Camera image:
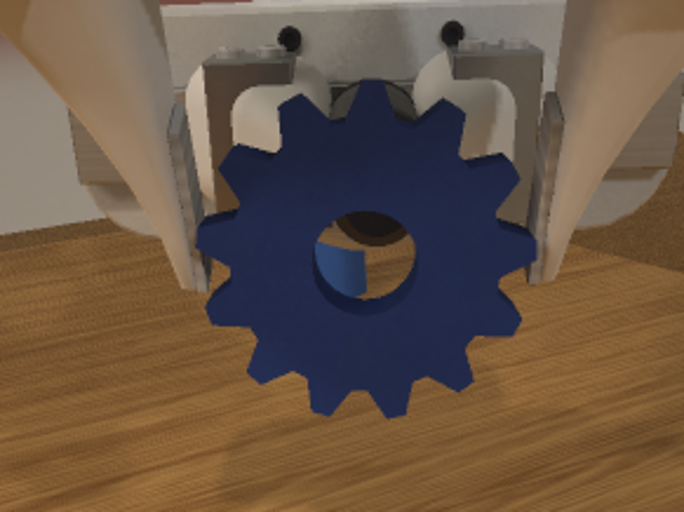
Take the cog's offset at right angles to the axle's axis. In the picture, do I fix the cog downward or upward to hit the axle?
Fix it upward in the picture.

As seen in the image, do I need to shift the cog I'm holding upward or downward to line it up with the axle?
upward

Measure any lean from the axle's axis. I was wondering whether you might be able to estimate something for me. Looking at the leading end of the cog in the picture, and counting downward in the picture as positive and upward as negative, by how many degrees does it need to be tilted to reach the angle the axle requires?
-3°

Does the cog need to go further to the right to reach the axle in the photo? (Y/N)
Y
